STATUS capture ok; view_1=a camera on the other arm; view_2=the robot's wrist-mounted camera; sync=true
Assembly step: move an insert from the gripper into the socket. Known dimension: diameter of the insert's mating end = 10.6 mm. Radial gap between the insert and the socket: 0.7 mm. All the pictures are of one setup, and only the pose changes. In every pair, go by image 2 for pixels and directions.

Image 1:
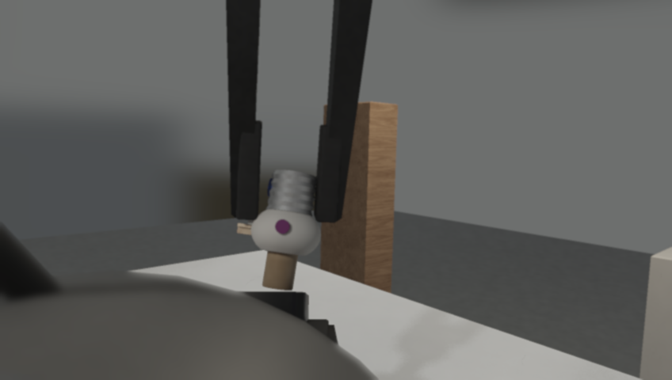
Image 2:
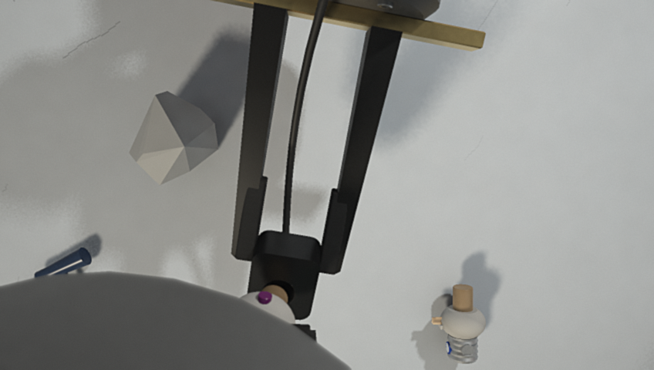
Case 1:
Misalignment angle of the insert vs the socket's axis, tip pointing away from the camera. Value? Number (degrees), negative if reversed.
8
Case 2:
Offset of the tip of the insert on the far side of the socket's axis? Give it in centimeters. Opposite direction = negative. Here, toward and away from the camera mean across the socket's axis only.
0.04

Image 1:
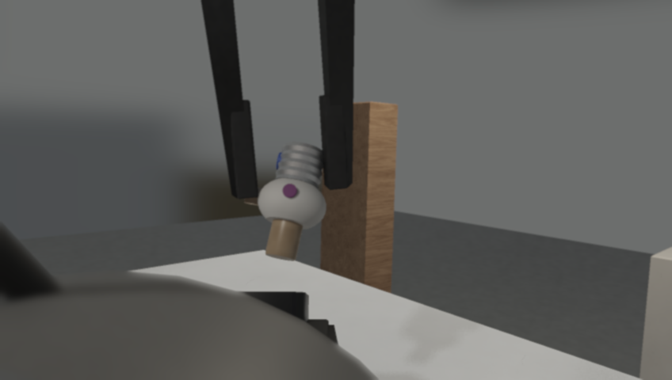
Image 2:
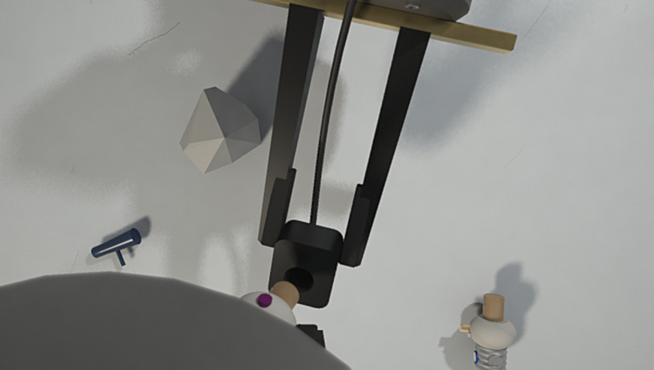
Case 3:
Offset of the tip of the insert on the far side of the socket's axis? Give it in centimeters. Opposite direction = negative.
-0.22

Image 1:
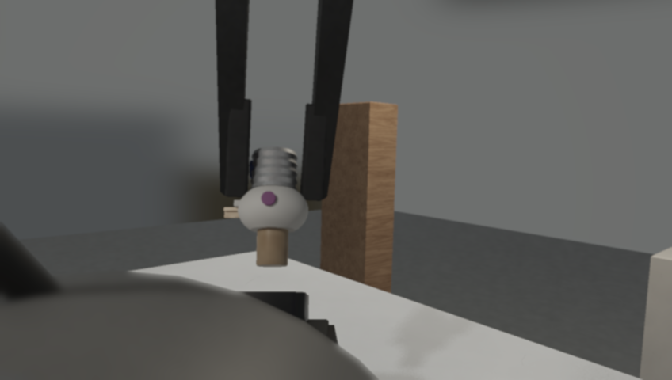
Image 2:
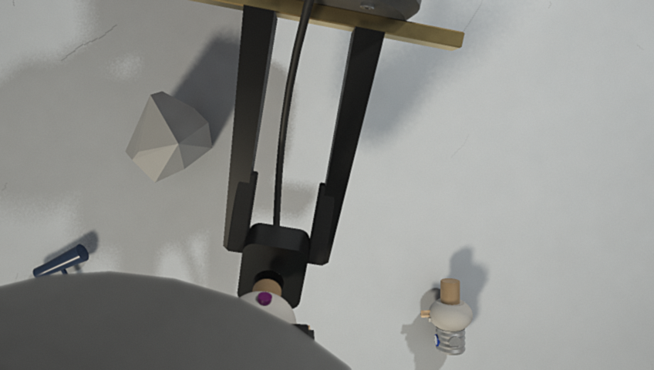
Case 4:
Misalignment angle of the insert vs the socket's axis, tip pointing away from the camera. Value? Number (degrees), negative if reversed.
2
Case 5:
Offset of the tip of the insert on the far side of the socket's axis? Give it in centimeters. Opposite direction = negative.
-0.38

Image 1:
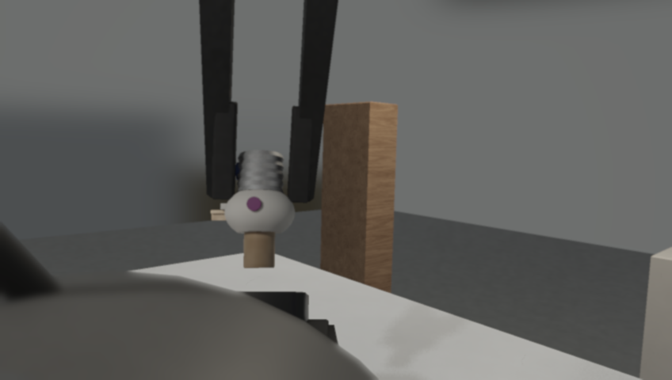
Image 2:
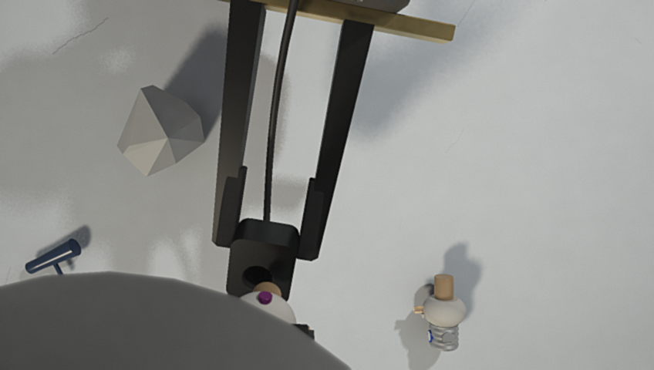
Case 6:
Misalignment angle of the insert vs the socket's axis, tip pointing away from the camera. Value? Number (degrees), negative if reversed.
6

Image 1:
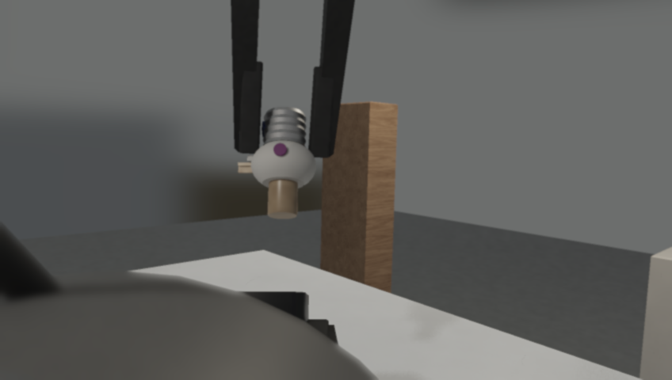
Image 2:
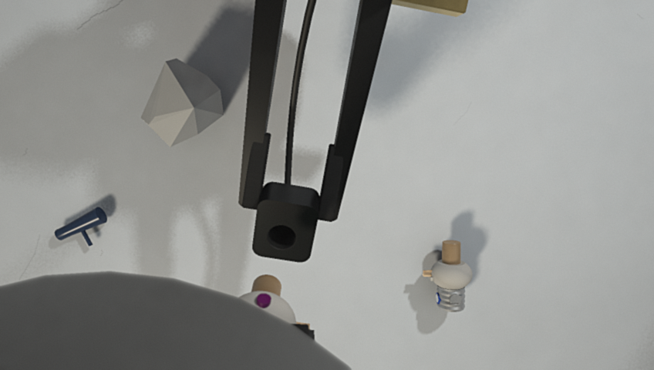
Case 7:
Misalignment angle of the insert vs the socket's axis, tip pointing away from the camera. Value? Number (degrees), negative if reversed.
-2
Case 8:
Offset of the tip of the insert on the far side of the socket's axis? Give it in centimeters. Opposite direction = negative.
0.28

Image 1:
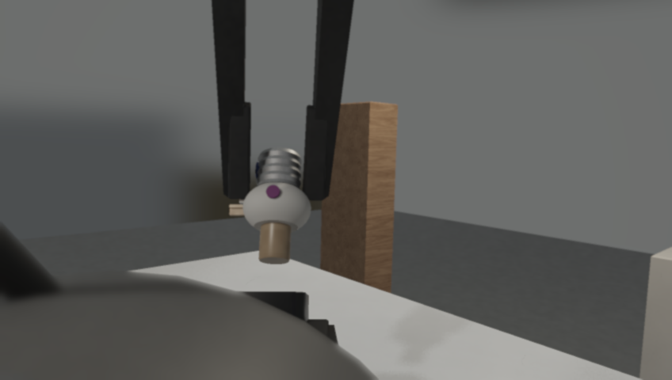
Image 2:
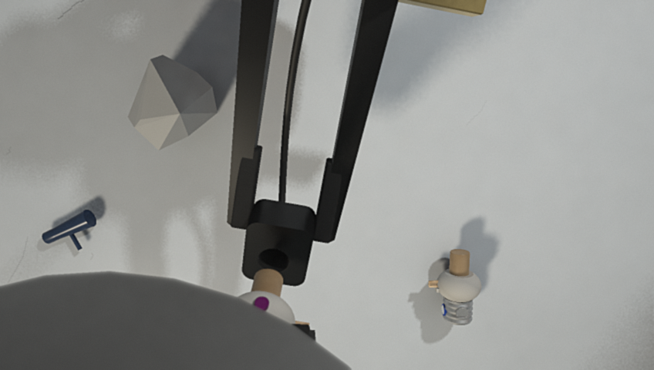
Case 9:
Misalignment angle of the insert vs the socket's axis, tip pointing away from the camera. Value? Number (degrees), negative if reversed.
-7
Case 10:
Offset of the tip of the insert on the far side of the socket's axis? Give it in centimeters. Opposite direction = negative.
-0.15
